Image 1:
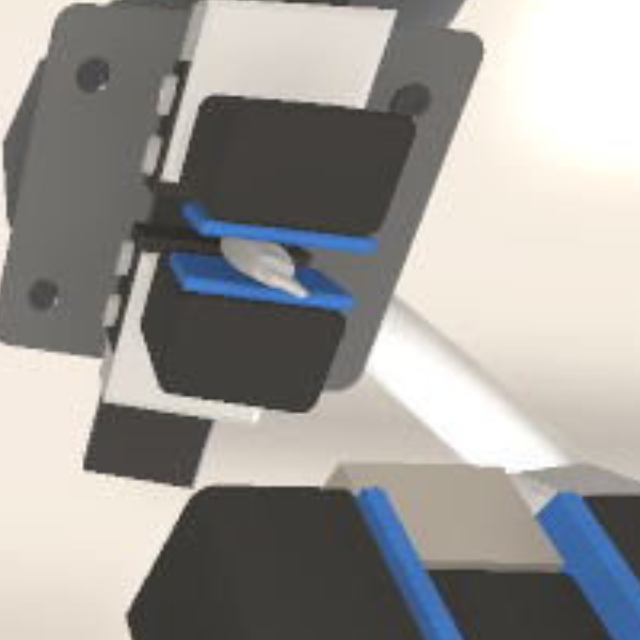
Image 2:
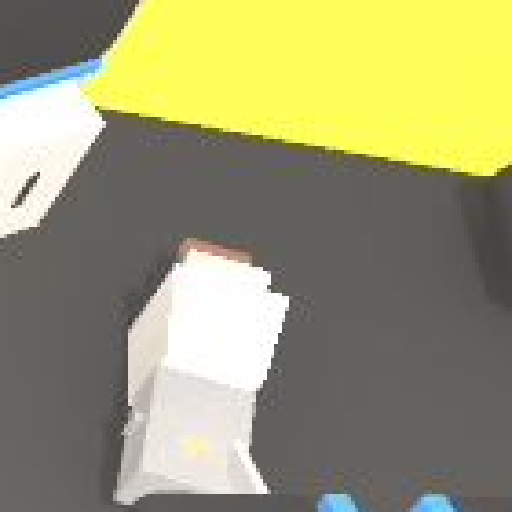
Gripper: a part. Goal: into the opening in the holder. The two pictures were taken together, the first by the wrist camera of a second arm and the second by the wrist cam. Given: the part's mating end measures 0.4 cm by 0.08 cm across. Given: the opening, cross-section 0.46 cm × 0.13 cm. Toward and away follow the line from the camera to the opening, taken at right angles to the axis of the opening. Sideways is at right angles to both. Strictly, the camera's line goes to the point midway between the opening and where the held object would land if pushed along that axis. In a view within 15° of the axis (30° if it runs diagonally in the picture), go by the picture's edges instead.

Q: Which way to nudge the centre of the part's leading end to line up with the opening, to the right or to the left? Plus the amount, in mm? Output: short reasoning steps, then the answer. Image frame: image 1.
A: Tip at [289, 287], opening at [389, 504]
Gap along the axis ≈ 29.7 mm
Pushed straight in, it lands at [406, 504]
Its miss has a component of 14.6 px to the right
Scale that way ≈ 14.37 px/mm
Offset = 14.6 / 14.37 = 1.0 mm
Answer: Left, 1.0 mm
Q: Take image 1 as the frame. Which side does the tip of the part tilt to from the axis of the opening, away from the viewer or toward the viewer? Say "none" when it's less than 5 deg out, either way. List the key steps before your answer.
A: Tip at [289, 287]
30 mm back along its center line: [242, 242]
If it were straight, that would be at [206, 134]
The difference has a component of 92.6 px away from the viewer
At about 6.46 px/mm, that's 92.6 / 6.46 = 14.3 mm
Its back end leans asin(14.3 / 30) = 28° that way, so its tip points toward the viewer
Answer: Toward
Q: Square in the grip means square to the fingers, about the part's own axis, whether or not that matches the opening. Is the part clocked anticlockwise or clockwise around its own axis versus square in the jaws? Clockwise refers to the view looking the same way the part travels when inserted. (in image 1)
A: Anticlockwise
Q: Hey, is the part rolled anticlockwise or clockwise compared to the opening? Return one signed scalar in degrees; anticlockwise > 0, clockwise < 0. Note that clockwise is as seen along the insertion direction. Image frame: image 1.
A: 19
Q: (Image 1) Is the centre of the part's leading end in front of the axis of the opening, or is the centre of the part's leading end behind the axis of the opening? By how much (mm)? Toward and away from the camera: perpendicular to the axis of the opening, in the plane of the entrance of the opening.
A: Behind, 1.0 mm
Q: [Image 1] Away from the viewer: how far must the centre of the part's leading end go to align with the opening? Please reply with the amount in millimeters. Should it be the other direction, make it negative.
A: -1.0
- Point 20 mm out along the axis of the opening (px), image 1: [307, 348]
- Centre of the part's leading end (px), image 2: [233, 456]
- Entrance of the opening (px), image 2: [25, 190]
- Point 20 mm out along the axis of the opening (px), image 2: [153, 369]
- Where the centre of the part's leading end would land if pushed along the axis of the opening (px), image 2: [32, 179]
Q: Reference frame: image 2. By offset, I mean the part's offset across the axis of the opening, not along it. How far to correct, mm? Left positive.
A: 0.9 mm
